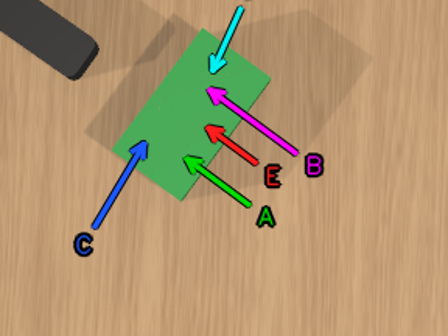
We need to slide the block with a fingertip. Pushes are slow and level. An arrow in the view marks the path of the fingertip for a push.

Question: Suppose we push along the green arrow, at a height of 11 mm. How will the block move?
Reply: It slides, and turns clockwise by about 25° (seen from above).
